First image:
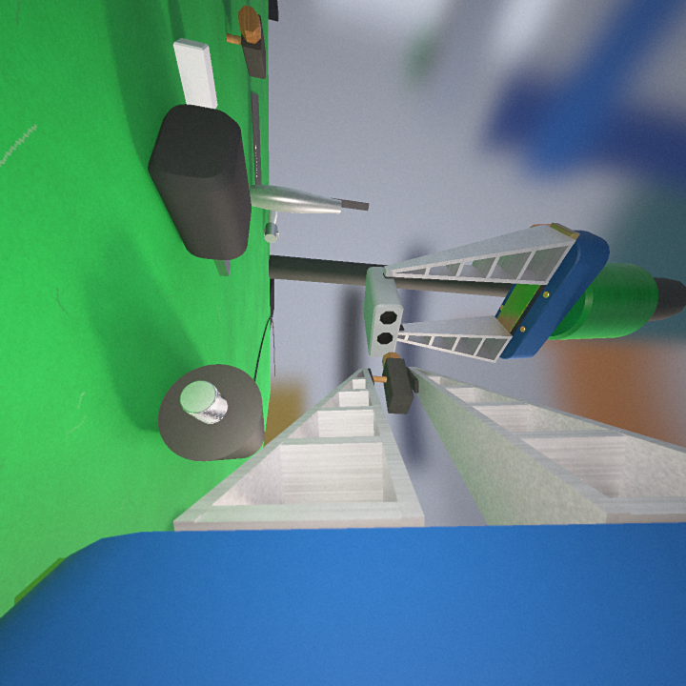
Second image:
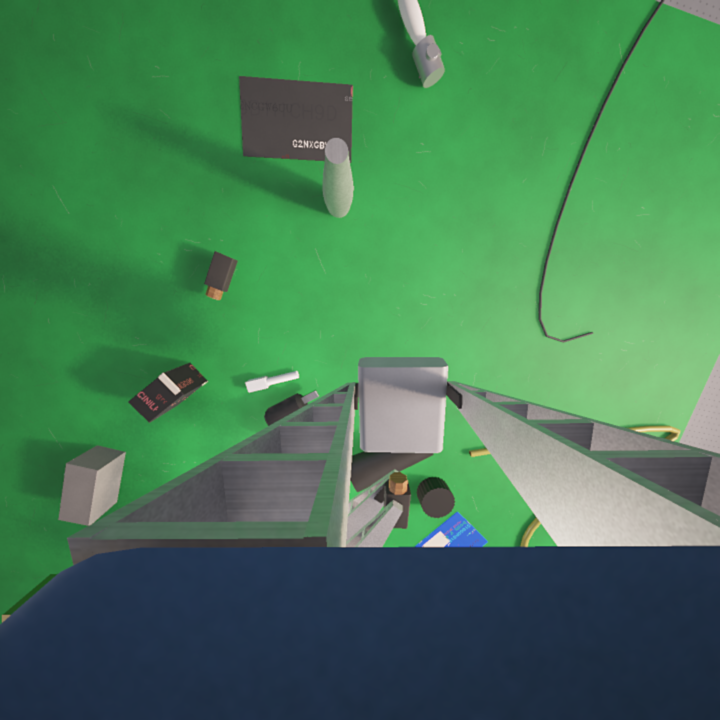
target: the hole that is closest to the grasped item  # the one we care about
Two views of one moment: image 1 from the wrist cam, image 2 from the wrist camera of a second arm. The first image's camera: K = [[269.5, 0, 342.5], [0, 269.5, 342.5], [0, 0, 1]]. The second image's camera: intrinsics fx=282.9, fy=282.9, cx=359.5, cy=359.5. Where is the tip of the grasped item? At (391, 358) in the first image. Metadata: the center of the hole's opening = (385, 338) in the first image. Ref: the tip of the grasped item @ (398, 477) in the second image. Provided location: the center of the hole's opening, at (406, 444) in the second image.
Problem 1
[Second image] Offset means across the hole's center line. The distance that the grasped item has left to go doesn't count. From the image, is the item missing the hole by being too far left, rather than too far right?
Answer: Yes
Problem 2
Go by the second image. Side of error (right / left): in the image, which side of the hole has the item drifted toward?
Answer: Left
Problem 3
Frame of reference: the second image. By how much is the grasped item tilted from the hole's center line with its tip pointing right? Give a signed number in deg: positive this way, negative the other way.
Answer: +3
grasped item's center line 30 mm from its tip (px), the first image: (398, 397)
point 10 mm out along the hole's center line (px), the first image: (387, 348)
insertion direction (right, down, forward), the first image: [-0.02, -0.68, 0.74]
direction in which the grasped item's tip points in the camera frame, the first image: [0.00, -0.64, 0.77]
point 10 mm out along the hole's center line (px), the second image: (406, 459)
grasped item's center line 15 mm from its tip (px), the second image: (396, 496)
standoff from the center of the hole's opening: 23.5 mm
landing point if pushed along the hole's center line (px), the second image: (399, 444)
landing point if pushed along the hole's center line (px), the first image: (385, 333)
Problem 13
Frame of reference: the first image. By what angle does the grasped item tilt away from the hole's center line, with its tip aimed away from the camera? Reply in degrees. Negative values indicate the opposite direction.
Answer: +3
